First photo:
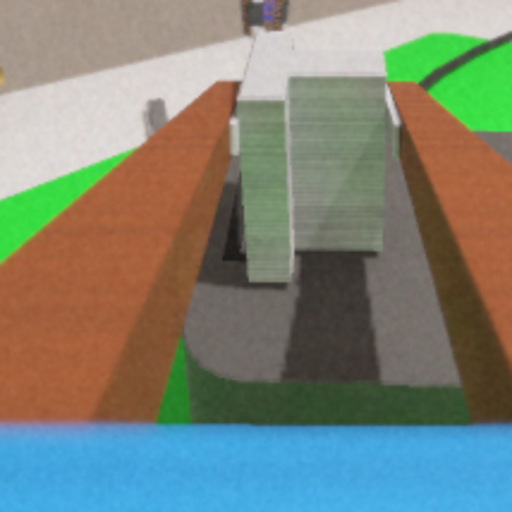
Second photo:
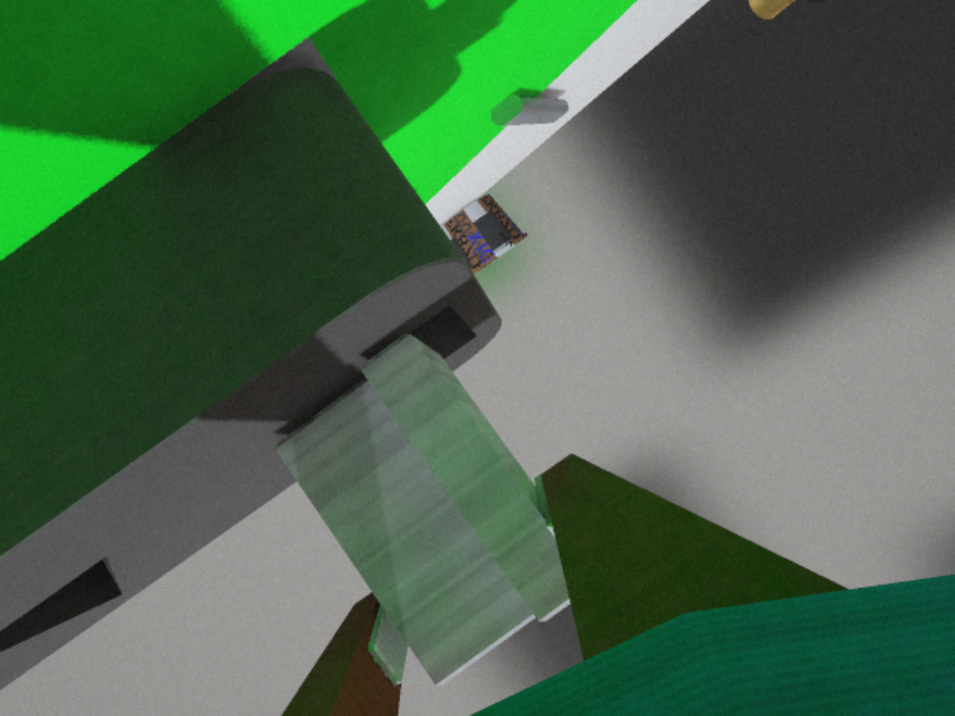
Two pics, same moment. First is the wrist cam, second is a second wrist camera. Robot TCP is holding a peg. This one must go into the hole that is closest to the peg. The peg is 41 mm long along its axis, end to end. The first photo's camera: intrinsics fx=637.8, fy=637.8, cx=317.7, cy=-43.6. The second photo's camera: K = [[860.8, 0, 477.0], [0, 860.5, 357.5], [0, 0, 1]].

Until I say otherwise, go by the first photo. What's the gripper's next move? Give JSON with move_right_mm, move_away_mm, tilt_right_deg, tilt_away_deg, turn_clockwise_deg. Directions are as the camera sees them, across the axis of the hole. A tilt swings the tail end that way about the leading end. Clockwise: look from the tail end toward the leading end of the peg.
{"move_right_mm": -4.2, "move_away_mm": 8.6, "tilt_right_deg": 1, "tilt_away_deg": -2, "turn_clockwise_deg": 0}
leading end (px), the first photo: (318, 235)
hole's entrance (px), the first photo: (299, 208)
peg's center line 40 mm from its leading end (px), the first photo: (315, 62)
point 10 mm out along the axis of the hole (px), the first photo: (298, 171)
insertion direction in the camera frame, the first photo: [-0.01, 0.93, 0.36]
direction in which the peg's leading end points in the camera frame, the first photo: [0.02, 0.95, 0.33]
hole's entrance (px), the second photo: (388, 376)
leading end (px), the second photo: (353, 393)
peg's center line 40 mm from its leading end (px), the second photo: (514, 622)
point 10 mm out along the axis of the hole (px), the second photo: (423, 428)
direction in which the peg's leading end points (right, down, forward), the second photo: [-0.59, -0.80, 0.14]
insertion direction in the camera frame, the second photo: [-0.56, -0.81, 0.17]
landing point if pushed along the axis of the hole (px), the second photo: (349, 387)
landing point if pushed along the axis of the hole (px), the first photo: (318, 239)
